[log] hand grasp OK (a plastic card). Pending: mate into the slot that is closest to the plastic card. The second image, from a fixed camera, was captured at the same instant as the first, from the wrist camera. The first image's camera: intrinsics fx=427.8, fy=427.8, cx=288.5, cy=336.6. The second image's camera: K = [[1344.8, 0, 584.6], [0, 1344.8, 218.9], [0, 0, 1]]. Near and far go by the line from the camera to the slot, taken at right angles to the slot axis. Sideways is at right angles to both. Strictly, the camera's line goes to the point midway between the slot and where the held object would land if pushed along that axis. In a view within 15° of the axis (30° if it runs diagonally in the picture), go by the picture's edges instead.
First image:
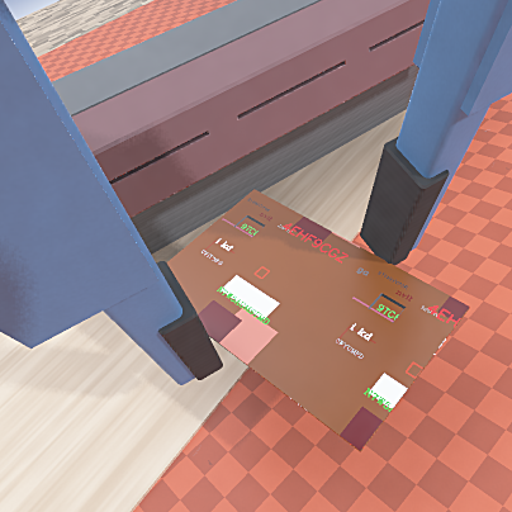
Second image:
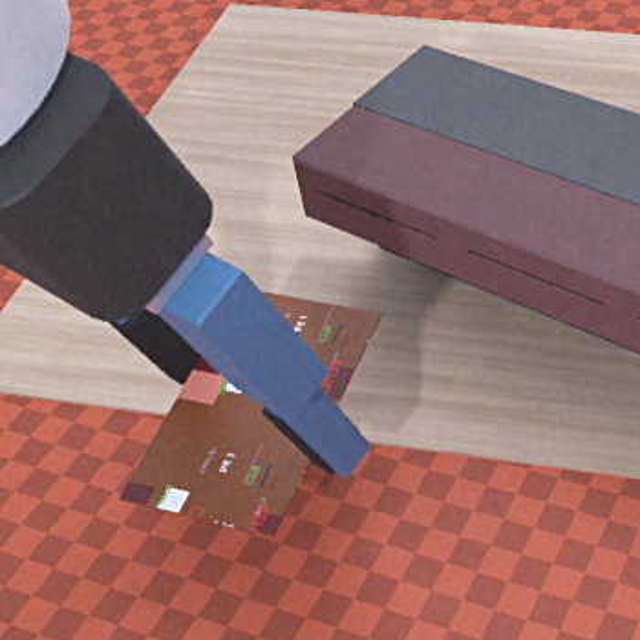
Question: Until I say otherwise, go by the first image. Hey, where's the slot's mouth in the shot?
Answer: [147, 164]
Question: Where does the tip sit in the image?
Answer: [201, 234]
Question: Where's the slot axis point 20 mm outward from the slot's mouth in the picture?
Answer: [168, 185]
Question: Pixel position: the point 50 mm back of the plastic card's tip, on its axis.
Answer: [314, 306]
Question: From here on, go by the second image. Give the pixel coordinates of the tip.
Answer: [310, 300]
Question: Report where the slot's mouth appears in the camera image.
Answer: [373, 214]
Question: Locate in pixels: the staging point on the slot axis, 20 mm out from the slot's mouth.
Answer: [338, 246]
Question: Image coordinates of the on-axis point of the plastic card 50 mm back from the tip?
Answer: [246, 420]
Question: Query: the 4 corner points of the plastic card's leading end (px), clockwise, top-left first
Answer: [244, 287], [377, 312], [378, 314], [245, 289]
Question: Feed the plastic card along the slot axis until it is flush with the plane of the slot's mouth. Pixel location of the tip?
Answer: [377, 237]
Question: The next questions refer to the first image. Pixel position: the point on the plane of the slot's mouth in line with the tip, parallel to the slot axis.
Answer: [159, 190]
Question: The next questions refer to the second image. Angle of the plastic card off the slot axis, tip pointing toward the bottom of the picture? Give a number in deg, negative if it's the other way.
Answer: -16
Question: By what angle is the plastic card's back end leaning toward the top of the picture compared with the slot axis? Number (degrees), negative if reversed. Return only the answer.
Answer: -16
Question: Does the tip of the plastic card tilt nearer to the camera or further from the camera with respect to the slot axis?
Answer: further
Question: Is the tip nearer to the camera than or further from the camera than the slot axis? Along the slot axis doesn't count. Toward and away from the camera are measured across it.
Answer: further
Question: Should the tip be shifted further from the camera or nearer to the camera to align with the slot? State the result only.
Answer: nearer
